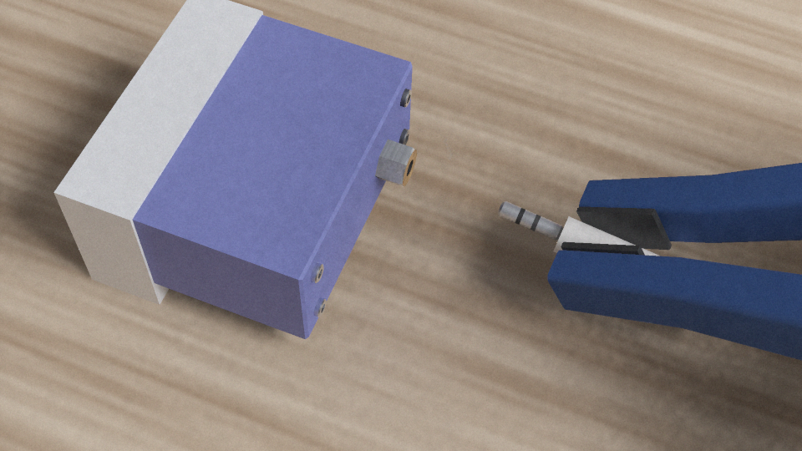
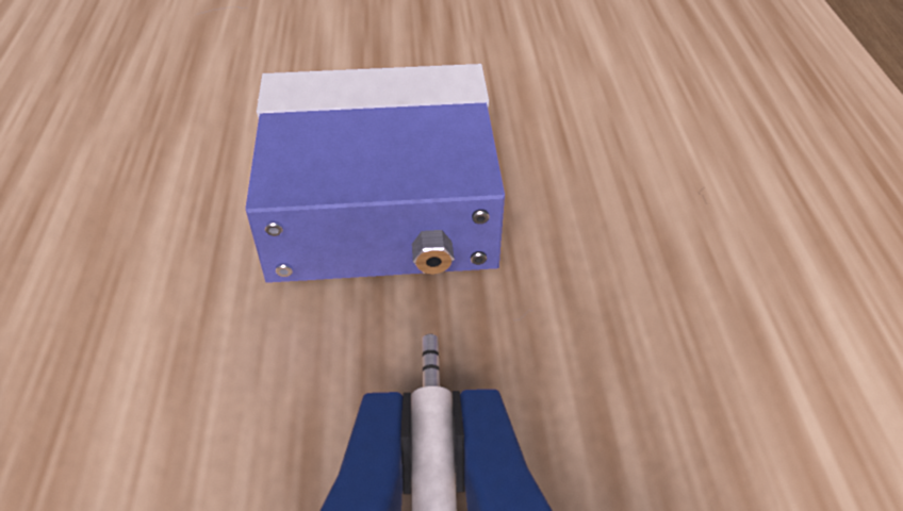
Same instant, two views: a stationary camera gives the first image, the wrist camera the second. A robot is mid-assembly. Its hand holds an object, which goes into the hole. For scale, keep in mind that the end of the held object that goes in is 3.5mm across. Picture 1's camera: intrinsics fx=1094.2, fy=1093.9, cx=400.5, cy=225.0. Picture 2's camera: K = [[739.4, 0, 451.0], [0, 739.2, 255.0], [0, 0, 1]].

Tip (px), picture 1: [500, 207]
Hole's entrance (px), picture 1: [409, 167]
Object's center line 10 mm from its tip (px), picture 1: [543, 226]
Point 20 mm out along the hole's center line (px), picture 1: [496, 197]
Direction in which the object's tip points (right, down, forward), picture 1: [-0.91, -0.40, 0.13]
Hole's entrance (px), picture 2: [433, 261]
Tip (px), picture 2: [430, 336]
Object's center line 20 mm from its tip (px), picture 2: [432, 423]
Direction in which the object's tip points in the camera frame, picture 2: [-0.04, -0.79, 0.61]
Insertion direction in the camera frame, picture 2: [-0.09, -0.73, 0.67]
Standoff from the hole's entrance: 21.6 mm
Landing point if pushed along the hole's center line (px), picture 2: [423, 262]
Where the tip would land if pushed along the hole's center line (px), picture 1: [405, 175]

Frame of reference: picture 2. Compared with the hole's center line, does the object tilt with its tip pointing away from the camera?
No

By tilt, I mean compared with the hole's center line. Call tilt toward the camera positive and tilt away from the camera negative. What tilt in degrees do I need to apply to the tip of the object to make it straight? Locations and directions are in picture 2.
-5°

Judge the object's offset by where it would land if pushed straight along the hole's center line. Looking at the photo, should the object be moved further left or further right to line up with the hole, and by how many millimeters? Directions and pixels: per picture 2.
Further right, 2.3 mm

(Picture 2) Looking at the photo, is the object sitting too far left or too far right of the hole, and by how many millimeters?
Too far left, 2.3 mm

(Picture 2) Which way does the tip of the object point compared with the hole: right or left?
Right

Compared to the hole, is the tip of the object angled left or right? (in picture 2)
Right.
